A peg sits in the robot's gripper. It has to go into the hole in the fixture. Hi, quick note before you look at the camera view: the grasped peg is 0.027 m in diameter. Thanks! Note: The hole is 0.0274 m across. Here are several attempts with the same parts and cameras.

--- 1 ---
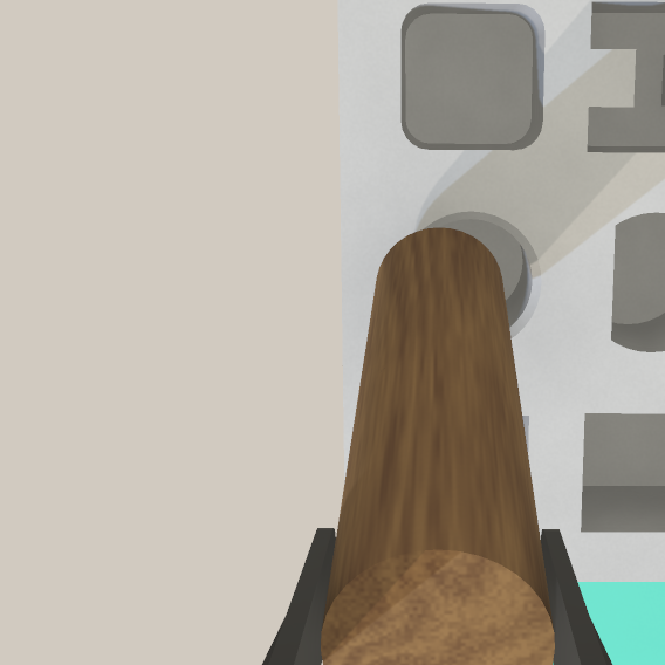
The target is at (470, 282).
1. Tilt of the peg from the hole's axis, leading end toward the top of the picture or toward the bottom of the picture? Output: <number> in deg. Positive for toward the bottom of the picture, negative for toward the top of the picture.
-11

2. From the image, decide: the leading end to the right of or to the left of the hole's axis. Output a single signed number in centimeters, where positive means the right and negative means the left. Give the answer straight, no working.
-0.7

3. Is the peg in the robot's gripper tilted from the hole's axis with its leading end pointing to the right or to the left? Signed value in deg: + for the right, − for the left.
0

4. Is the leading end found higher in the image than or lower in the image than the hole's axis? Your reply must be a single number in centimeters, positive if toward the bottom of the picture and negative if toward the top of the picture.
0.0

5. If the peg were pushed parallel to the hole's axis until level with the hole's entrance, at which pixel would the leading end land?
(439, 282)

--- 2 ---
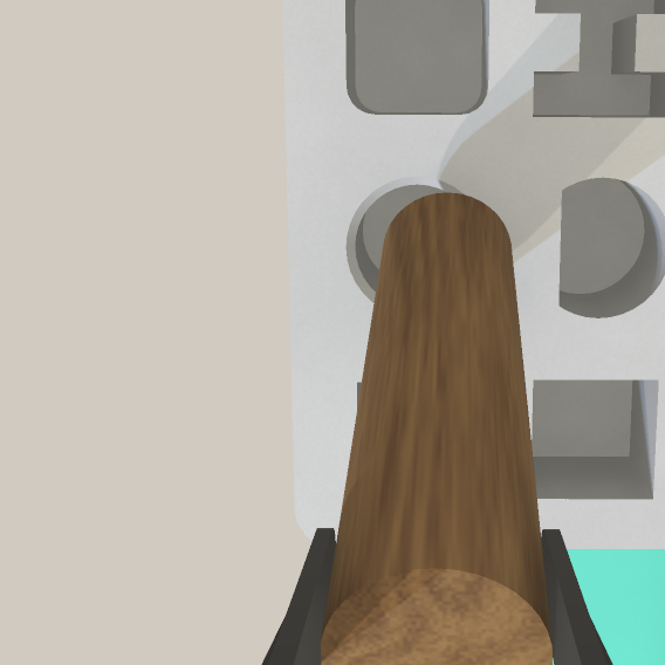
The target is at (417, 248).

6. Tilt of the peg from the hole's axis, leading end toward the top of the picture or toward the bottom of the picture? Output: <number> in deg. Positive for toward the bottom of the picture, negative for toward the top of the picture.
-16

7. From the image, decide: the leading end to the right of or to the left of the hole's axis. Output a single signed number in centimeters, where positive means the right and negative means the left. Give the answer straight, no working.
0.6

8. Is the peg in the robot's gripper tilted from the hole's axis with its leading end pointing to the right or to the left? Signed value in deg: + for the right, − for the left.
2

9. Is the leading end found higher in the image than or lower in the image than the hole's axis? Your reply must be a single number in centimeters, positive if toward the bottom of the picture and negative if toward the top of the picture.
0.0

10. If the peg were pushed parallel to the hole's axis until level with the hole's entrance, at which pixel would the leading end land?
(446, 246)

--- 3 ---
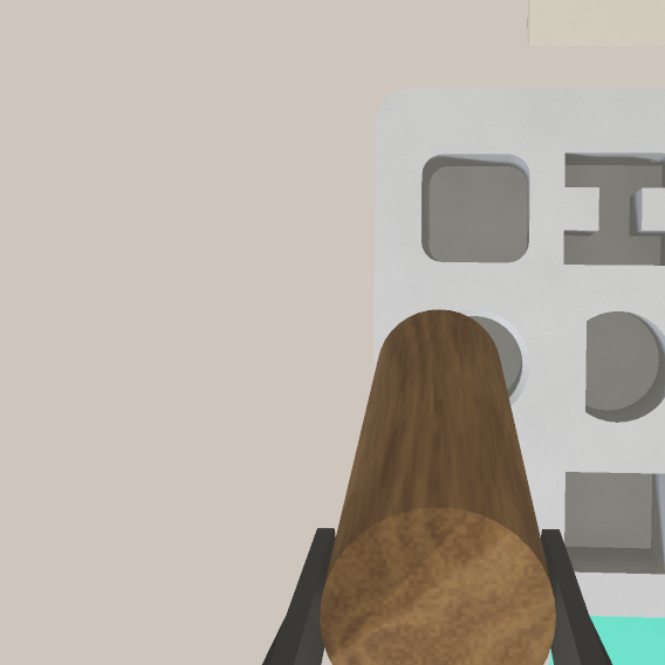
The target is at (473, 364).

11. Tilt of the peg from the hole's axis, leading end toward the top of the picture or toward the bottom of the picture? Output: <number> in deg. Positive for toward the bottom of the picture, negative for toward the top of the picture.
-10

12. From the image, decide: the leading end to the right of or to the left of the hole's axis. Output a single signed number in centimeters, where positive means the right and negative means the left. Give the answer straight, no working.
-0.6

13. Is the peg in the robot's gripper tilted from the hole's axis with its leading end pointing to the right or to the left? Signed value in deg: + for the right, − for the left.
-3

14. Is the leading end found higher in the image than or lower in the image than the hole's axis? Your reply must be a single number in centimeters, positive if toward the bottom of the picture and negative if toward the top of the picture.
-0.4

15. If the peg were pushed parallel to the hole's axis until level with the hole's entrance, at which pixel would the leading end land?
(453, 351)

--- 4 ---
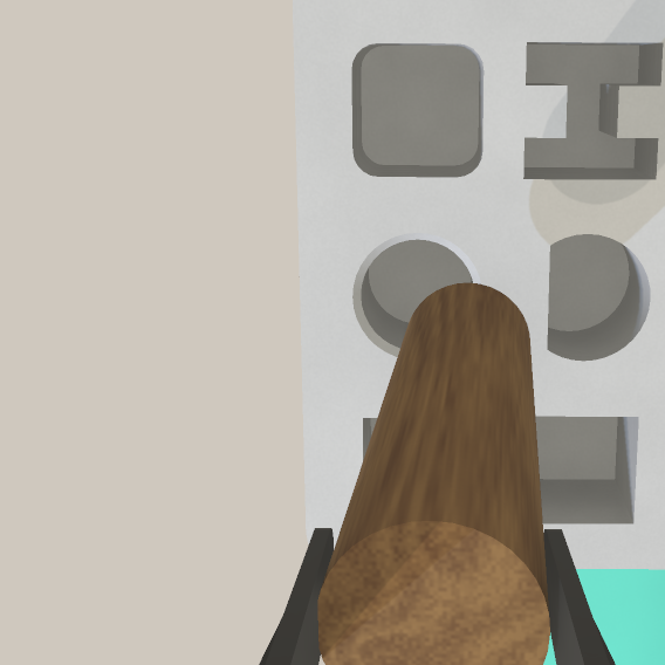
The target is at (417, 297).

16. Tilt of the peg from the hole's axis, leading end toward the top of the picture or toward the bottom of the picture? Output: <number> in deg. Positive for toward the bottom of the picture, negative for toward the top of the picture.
-2

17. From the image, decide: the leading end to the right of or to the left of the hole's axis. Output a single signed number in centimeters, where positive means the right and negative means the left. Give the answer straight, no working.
1.1

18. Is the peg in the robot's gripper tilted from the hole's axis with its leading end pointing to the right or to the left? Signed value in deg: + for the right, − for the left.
3

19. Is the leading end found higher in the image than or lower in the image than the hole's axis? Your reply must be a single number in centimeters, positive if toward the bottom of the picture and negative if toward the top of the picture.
0.4

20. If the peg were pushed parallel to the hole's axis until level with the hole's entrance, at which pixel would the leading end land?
(465, 315)

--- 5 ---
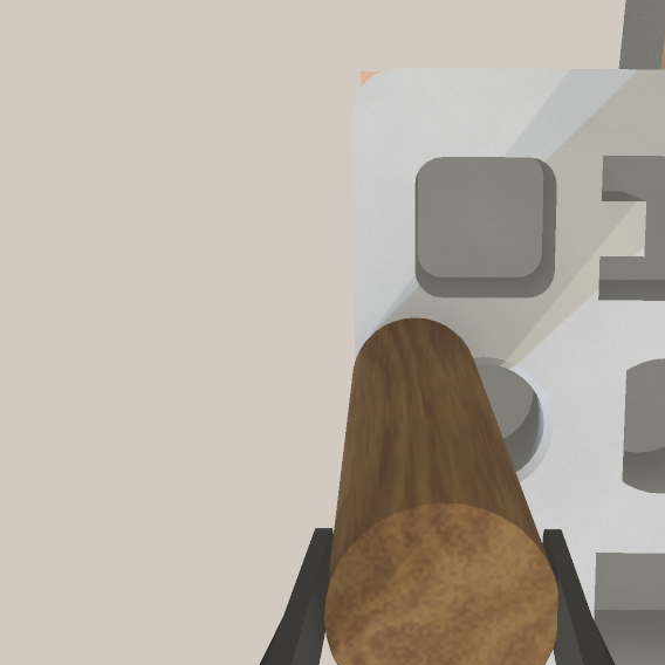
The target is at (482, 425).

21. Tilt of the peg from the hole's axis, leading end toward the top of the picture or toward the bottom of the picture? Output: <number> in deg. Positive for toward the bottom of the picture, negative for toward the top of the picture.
0

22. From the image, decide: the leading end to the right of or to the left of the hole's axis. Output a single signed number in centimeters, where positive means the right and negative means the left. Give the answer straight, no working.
-1.5

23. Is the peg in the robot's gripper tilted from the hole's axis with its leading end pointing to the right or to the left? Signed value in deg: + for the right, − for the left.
-3

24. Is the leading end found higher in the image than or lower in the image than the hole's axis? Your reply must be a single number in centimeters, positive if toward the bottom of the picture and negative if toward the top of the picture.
-1.1

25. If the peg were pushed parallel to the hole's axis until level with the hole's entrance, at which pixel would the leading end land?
(414, 376)

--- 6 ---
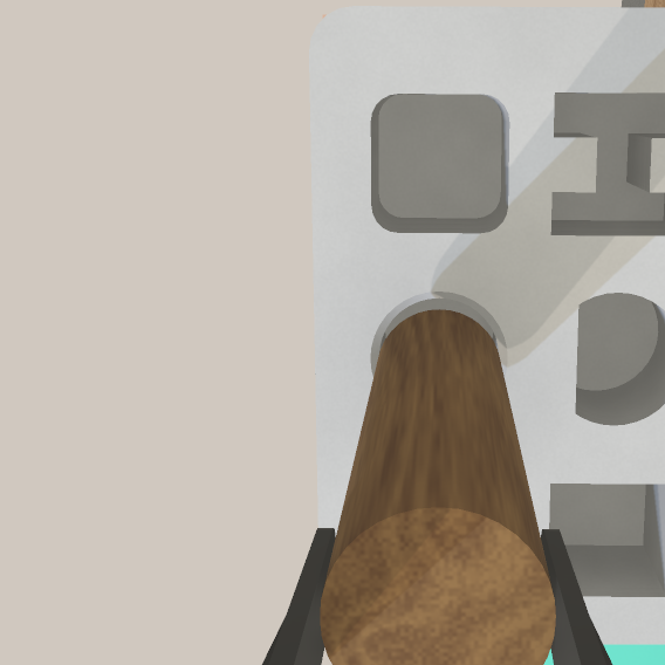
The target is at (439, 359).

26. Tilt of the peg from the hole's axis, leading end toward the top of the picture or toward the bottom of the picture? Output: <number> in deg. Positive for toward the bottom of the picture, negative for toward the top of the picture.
0

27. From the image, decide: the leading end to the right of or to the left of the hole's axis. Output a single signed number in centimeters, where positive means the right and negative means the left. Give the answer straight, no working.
0.0

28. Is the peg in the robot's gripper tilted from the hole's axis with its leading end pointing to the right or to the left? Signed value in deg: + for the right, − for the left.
0

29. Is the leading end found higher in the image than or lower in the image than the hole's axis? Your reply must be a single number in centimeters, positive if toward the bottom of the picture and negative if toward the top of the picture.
0.0

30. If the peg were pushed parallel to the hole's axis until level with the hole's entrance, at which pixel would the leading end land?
(439, 359)

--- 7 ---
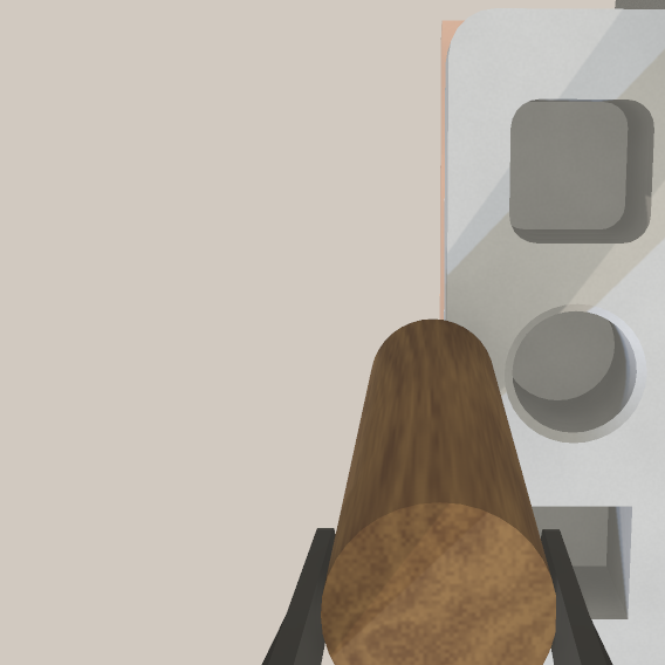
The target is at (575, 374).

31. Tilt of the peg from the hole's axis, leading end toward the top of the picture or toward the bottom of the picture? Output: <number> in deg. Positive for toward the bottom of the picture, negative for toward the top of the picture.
0

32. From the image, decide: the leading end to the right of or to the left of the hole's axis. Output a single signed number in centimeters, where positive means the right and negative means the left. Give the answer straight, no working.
-3.1

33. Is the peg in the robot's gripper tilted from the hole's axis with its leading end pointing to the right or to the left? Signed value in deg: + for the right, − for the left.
0

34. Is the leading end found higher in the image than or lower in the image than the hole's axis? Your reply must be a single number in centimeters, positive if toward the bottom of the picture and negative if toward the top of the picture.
0.1

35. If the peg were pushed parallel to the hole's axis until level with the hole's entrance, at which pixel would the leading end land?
(432, 379)
